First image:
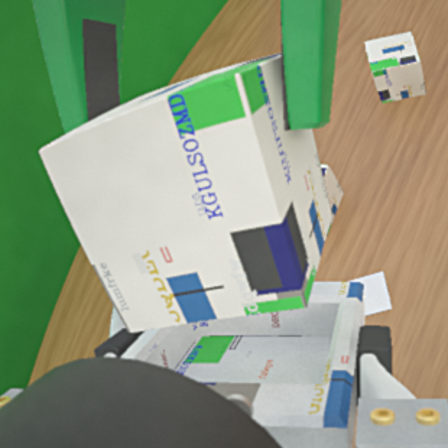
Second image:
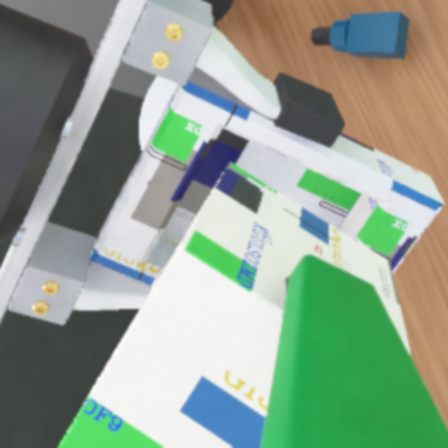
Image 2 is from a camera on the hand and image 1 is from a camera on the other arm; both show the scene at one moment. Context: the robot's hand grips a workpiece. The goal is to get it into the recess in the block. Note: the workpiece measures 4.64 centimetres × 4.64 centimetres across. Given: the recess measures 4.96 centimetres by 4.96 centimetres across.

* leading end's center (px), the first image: (237, 267)
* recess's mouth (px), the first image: (243, 330)
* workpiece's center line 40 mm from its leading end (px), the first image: (186, 124)
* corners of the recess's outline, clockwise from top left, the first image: (193, 298), (339, 297), (320, 379), (125, 375)
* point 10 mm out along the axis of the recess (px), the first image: (238, 297)
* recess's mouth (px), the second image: (260, 236)
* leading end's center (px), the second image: (261, 284)
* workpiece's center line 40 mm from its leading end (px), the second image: (237, 392)
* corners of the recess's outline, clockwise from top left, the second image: (222, 130), (381, 205), (294, 330), (144, 266)
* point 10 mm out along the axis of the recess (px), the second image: (260, 261)
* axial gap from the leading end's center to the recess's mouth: 18.1 mm
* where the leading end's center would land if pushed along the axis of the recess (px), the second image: (261, 238)
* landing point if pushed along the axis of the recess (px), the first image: (244, 330)
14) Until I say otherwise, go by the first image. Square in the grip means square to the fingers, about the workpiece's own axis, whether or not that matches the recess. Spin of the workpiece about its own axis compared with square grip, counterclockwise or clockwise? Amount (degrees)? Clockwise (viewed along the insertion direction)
counterclockwise, 1 deg
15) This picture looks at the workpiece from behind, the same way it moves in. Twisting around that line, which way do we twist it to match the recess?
Counterclockwise.
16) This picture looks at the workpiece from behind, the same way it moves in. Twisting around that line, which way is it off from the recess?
Clockwise.
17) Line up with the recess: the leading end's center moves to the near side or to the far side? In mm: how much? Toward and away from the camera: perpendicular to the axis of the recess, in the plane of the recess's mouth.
near side, 0.4 mm
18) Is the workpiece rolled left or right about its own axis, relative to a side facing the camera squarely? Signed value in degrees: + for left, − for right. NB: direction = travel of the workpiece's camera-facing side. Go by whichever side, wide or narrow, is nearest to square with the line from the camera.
26
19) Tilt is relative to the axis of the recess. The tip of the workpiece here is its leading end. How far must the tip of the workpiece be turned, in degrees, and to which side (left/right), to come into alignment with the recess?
13 degrees, left
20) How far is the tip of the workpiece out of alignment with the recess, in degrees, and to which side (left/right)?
13 degrees, right
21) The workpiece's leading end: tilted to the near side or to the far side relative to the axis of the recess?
far side
